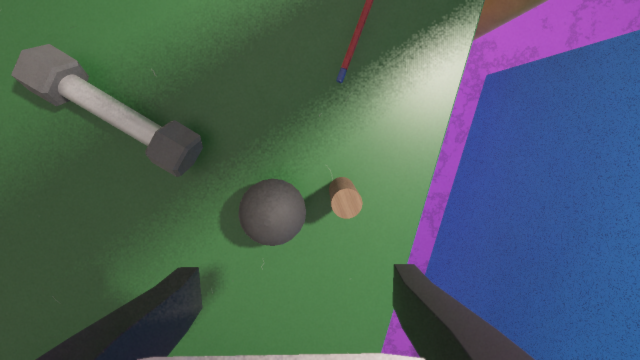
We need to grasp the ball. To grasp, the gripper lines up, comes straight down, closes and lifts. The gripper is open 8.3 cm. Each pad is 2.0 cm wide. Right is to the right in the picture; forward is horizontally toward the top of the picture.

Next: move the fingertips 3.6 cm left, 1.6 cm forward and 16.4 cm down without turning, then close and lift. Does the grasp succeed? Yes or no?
No

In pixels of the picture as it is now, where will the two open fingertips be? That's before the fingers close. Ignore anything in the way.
(227, 180) and (313, 179)
